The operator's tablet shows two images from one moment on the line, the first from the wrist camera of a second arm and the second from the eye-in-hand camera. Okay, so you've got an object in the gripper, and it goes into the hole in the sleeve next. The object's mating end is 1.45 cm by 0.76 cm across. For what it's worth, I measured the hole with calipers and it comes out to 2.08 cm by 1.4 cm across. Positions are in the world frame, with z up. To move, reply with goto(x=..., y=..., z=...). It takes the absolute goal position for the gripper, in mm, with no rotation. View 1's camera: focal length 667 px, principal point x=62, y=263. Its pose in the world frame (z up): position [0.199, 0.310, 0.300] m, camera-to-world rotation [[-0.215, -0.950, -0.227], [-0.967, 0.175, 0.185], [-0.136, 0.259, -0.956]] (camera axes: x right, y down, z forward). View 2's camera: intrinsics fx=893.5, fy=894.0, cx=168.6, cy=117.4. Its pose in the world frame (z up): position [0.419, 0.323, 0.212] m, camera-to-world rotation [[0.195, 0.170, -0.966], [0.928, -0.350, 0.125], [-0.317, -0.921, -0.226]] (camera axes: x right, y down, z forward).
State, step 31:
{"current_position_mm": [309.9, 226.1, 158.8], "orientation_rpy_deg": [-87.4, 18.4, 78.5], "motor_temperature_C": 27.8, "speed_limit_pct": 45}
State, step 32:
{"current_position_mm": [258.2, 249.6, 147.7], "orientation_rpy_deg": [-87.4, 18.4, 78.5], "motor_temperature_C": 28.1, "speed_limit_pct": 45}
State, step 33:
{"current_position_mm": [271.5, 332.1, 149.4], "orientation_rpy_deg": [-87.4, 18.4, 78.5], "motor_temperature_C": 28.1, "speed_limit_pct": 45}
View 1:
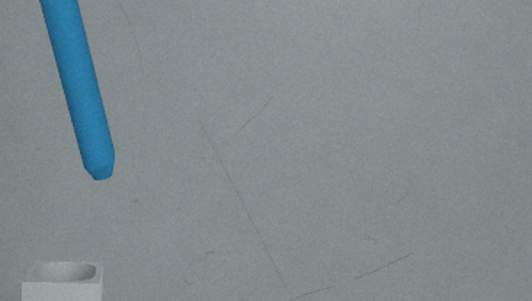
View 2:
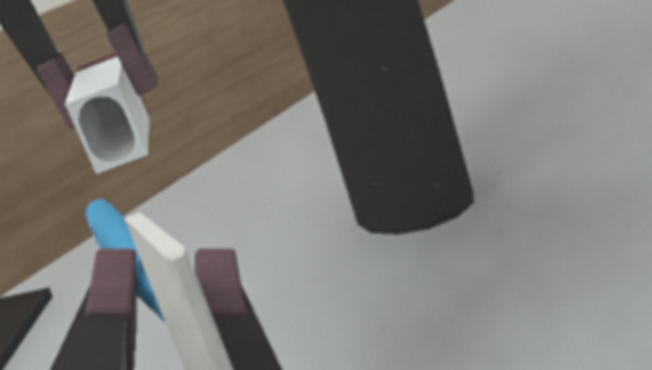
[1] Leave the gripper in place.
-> goto(x=271.5, y=332.1, z=149.4)
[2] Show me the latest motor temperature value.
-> 28.1 C
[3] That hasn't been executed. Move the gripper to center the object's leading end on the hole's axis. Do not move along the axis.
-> goto(x=274.2, y=338.5, z=168.9)
